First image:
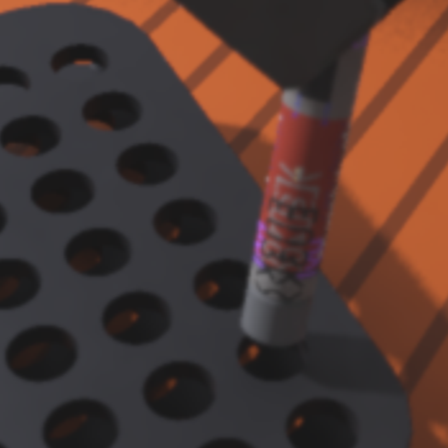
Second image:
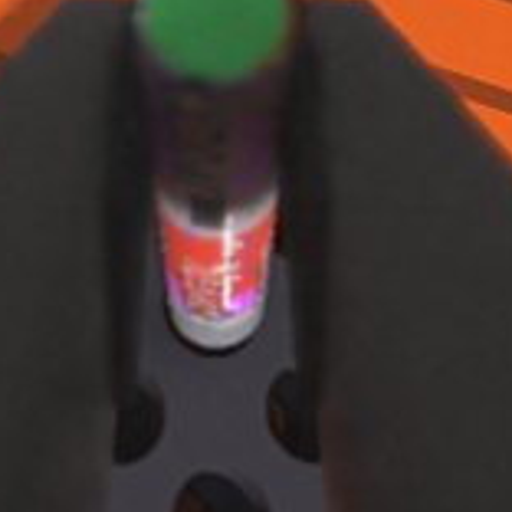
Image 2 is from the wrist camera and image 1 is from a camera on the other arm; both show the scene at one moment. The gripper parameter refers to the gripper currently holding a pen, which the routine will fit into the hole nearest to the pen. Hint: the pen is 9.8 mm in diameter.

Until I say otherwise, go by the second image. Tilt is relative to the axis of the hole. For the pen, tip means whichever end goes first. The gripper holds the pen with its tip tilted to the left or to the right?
The tip is tilted to the right.

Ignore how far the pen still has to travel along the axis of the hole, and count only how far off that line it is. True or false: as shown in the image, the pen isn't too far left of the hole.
False
